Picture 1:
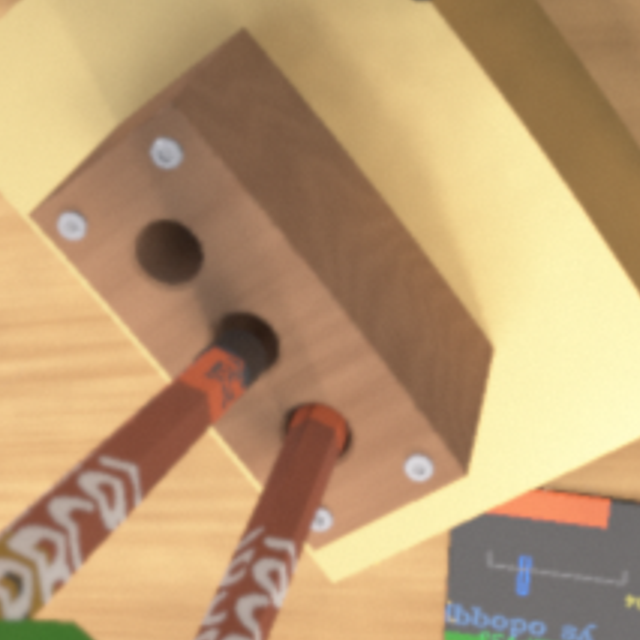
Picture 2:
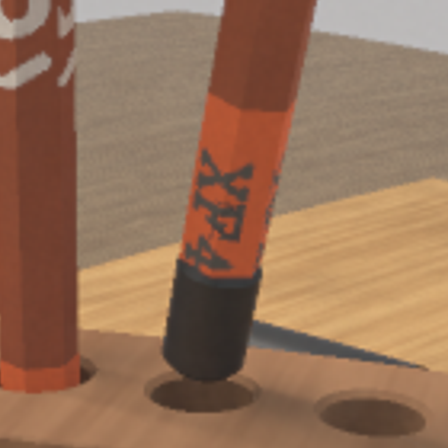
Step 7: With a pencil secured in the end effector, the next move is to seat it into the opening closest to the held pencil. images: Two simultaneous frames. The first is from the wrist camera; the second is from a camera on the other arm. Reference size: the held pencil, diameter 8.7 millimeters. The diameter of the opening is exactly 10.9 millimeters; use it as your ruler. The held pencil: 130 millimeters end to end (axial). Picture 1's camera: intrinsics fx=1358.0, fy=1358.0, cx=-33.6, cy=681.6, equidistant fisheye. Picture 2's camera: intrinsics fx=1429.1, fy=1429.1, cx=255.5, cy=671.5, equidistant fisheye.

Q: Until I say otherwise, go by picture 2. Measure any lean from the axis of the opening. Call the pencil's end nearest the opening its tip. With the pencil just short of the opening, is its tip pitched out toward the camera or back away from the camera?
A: Back away from the camera
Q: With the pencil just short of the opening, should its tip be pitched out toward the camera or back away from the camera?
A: Out toward the camera
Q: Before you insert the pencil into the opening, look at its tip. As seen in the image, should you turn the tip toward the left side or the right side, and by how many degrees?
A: The right side, 8 degrees
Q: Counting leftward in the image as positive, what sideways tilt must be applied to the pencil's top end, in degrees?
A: 8°
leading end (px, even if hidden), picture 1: [239, 356]
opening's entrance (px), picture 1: [244, 346]
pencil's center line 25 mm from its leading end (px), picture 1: [194, 399]
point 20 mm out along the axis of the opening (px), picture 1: [209, 410]
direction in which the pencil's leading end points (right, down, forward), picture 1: [0.42, -0.44, 0.79]
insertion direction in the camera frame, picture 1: [0.40, -0.64, 0.65]
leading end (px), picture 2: [201, 363]
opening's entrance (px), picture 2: [202, 389]
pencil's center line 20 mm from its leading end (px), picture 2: [233, 195]
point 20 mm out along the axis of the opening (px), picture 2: [205, 207]
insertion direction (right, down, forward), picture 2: [-0.03, 0.83, 0.56]
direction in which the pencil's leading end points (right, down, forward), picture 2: [-0.17, 0.69, 0.70]
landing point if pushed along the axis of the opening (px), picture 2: [201, 388]
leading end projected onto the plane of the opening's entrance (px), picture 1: [244, 347]
